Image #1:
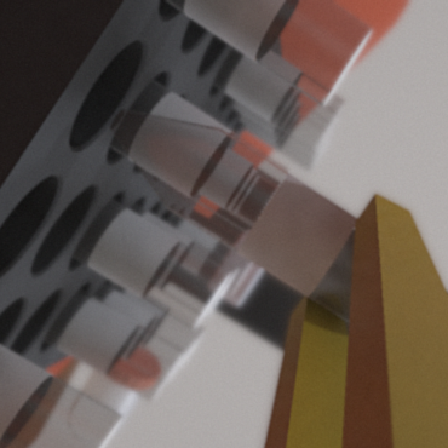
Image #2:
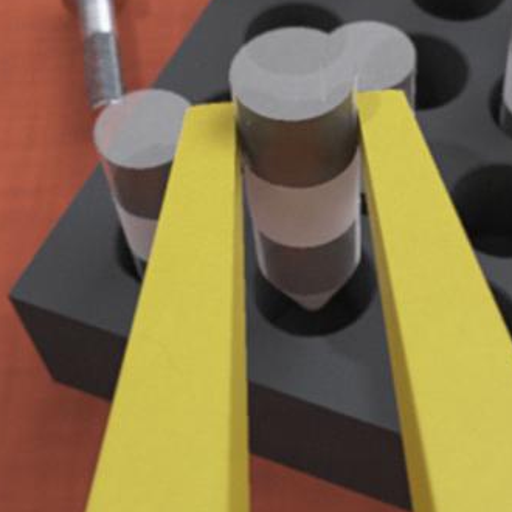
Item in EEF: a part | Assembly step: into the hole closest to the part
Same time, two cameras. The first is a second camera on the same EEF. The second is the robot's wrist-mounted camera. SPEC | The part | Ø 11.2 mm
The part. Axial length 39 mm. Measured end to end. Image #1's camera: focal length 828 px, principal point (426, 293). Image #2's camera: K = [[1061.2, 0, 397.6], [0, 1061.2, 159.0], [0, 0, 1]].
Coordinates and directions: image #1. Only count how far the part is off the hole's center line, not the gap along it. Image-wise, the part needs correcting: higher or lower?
Higher
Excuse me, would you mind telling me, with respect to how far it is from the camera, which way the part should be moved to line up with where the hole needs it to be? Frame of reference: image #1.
Farther from the camera
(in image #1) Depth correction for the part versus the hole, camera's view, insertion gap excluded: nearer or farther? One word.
farther
